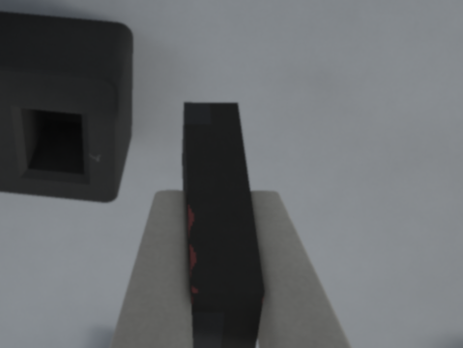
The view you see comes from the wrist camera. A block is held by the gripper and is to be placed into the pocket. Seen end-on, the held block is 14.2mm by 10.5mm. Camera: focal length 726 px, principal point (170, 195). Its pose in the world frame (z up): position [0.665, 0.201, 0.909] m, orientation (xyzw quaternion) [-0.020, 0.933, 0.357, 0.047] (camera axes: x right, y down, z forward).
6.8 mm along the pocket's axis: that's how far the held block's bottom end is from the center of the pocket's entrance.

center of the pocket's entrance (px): (52, 146)
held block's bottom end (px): (208, 131)
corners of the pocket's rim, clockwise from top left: (18, 112), (80, 118), (83, 179), (25, 173)
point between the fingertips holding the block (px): (215, 207)
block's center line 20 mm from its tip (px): (214, 199)
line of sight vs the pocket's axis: 41°
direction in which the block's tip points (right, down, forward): [-0.01, -0.67, 0.74]
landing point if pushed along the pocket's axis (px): (211, 111)
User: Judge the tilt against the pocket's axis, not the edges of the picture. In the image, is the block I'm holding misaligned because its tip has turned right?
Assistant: No
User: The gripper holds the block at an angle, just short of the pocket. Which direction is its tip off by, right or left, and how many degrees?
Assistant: Left, 6 degrees
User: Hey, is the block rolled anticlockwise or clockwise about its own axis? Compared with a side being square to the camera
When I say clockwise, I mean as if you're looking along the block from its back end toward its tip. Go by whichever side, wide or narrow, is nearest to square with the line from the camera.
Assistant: clockwise
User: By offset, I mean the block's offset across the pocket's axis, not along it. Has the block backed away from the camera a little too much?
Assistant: No
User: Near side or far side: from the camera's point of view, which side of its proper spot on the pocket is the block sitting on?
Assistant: Near side
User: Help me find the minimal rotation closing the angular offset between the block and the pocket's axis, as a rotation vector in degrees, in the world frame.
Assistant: [0, 7, 0]
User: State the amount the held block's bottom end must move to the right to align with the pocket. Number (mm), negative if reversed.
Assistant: -31.0
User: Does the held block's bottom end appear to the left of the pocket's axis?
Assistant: no
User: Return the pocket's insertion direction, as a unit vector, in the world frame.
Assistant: [0.00, 0.00, -1.00]
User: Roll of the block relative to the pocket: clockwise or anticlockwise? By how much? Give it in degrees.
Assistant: anticlockwise, 2°
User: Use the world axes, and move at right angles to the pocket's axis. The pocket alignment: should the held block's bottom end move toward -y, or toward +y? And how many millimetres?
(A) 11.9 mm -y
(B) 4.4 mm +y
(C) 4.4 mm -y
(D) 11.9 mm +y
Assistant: D
